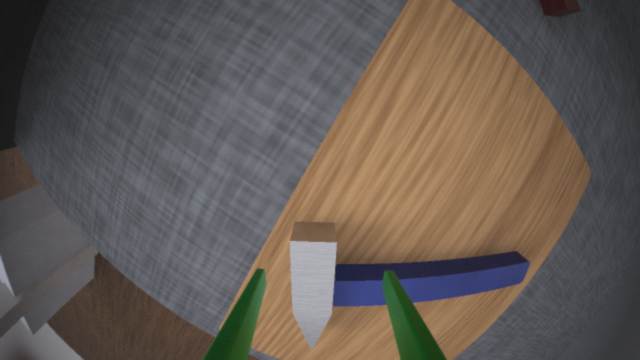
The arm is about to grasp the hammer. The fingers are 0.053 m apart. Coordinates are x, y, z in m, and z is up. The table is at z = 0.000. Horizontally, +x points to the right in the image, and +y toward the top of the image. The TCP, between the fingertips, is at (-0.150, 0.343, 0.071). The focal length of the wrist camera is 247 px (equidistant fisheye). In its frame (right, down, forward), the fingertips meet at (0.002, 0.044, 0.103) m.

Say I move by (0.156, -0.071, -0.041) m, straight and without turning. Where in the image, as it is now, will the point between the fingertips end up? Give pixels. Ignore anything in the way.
(500, 296)

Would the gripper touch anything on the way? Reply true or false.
false

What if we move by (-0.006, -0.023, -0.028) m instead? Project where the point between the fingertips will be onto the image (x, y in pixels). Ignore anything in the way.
(313, 281)

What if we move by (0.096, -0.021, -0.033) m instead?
(466, 262)

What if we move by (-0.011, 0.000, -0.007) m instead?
(302, 270)

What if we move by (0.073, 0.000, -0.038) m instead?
(440, 234)

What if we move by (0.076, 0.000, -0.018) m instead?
(459, 250)

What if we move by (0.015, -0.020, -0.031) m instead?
(349, 273)
